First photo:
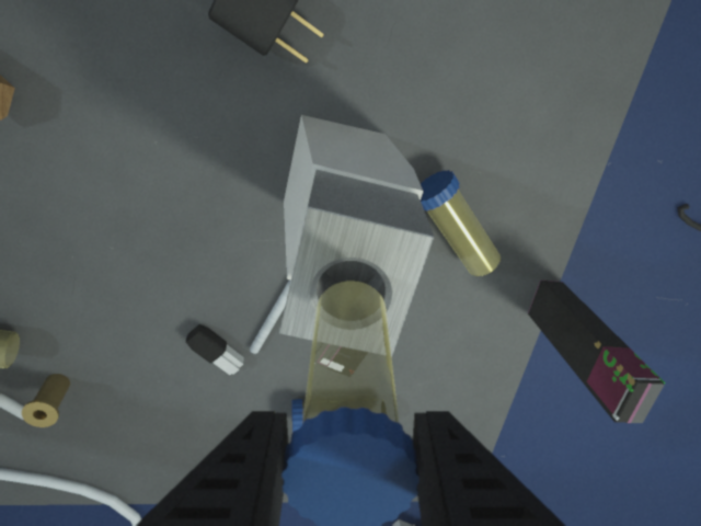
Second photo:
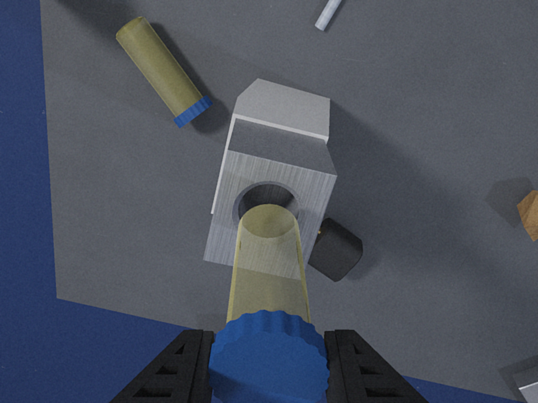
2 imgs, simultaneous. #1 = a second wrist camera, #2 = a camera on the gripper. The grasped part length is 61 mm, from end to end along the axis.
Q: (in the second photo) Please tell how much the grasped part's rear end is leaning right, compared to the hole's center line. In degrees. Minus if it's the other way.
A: 0.2
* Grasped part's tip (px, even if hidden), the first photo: (351, 310)
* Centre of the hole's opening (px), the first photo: (351, 294)
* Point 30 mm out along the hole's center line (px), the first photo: (351, 352)
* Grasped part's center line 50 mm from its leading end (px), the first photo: (350, 438)
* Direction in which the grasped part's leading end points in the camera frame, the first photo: [0.00, -0.43, 0.90]
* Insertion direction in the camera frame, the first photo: [0.00, -0.44, 0.90]
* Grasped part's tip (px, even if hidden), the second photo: (268, 229)
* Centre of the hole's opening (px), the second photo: (268, 214)
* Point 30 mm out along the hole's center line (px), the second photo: (268, 262)
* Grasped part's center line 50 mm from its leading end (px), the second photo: (268, 338)
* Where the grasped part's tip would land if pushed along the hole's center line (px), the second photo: (268, 215)
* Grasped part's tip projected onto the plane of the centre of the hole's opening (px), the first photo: (351, 293)
